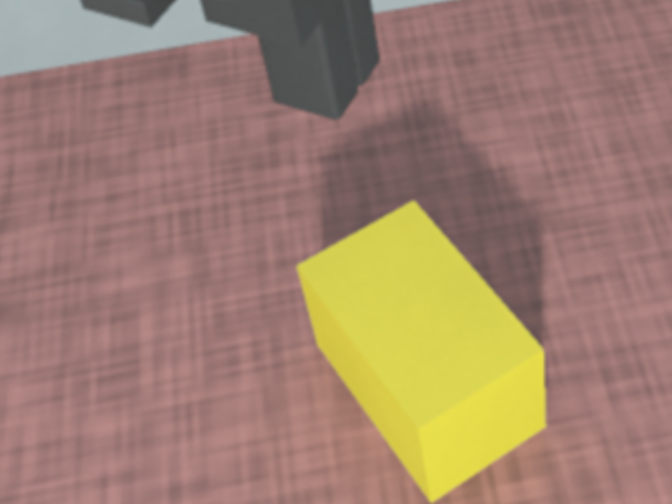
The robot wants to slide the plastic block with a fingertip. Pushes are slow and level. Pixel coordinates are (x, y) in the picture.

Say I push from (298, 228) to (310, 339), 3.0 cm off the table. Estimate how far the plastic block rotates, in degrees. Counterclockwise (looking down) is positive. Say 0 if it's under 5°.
29
